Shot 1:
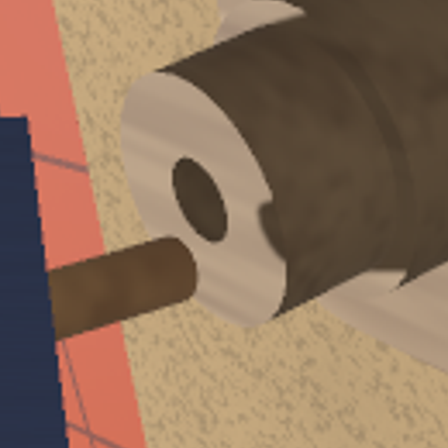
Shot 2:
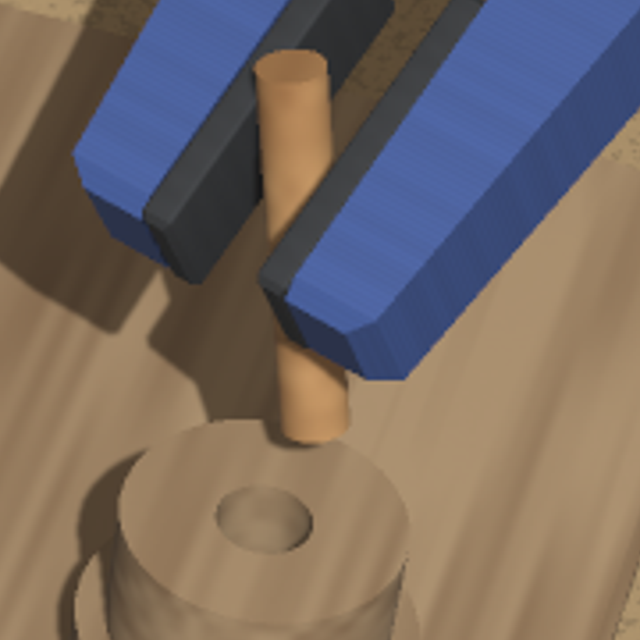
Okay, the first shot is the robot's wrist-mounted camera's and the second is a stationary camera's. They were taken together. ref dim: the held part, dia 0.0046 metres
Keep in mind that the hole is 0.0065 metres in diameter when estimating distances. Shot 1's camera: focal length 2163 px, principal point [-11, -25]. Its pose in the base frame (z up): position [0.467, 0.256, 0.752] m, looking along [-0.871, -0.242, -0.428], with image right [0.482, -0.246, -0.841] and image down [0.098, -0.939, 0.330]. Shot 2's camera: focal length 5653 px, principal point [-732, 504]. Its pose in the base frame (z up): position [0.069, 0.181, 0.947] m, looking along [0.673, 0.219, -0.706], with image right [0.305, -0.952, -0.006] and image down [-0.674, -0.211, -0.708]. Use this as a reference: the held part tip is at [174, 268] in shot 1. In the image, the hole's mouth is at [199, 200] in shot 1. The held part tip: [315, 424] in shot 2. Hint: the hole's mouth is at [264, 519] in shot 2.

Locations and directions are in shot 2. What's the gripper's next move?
Swing the held part's back end 11.3° right and 10.0° towards the camera, pivoting on its leading end. Move the held part 2 mm left and 4 mm towards the camera. Then slide it straight in.
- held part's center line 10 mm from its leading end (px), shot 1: [61, 302]
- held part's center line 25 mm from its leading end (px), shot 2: [292, 95]
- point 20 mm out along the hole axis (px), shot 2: [301, 299]
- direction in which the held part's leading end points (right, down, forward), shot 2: [0.16, 0.83, 0.53]
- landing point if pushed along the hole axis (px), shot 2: [304, 484]
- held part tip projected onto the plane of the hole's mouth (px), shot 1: [239, 237]
